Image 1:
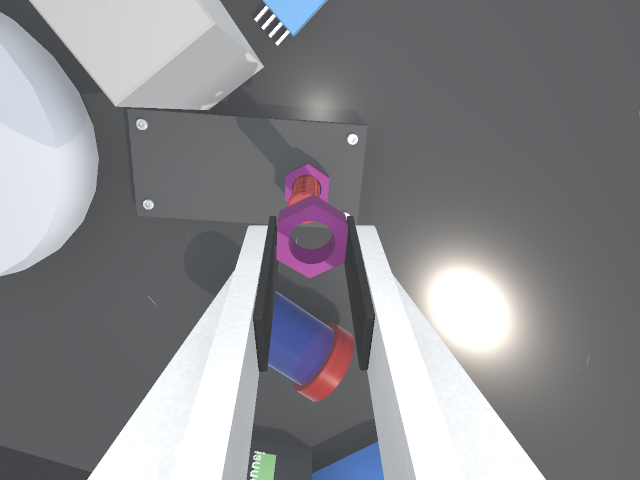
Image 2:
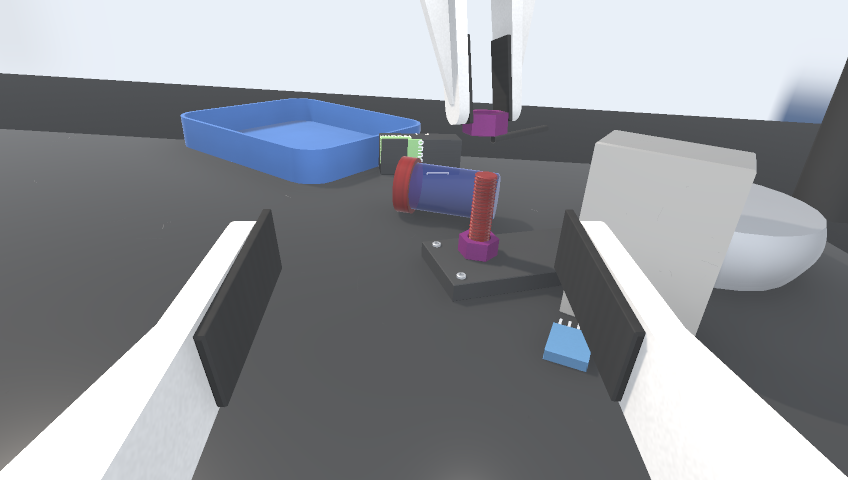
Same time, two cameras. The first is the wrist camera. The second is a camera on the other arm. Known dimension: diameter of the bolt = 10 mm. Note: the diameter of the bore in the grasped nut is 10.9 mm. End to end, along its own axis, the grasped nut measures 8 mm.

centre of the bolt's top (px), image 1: [303, 208]
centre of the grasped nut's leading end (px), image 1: [311, 229]
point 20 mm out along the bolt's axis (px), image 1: [301, 228]
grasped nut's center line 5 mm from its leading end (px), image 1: [311, 237]
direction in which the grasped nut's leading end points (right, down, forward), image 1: [-0.03, -0.39, 0.92]
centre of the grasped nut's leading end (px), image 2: [484, 133]
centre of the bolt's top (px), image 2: [486, 174]
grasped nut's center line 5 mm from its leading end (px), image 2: [485, 120]
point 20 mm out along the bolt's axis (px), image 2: [491, 128]
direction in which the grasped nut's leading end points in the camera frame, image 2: [0.00, 0.93, 0.38]
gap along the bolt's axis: 17.7 mm
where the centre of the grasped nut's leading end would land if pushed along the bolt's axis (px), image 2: [480, 174]
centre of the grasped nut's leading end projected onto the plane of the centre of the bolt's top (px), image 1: [312, 211]
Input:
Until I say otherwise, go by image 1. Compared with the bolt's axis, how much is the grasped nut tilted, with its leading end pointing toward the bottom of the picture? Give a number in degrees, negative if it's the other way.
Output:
-5
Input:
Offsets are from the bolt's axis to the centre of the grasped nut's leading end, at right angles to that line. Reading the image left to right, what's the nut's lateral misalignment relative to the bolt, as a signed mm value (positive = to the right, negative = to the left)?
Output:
+2.5 mm
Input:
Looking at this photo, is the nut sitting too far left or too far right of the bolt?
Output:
It's sitting too far right.
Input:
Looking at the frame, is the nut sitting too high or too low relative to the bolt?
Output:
Too low
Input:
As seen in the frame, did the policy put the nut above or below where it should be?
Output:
Below
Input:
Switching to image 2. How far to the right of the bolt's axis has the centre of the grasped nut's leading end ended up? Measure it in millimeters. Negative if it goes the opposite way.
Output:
-2.6
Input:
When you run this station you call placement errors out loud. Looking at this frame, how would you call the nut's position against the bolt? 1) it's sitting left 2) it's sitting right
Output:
1
